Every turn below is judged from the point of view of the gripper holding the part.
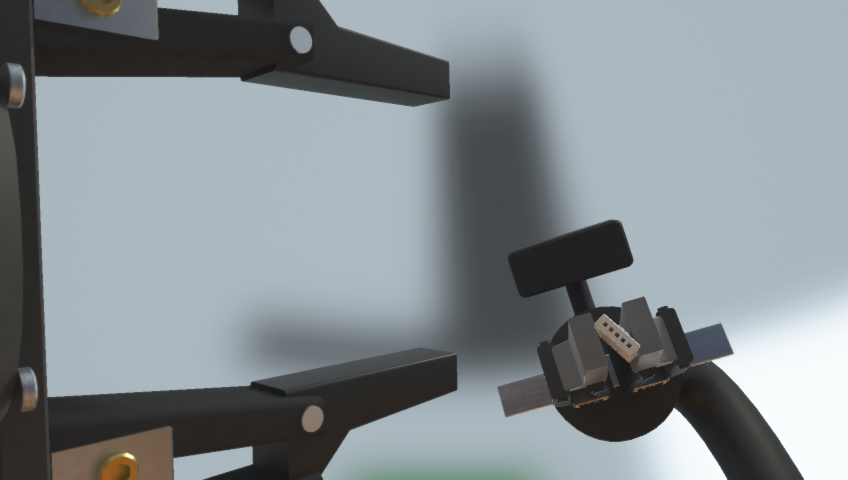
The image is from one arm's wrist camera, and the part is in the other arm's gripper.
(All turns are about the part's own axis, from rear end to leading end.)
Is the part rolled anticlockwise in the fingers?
no
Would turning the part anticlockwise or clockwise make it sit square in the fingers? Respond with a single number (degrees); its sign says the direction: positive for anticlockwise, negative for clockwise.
30
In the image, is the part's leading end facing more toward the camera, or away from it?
toward
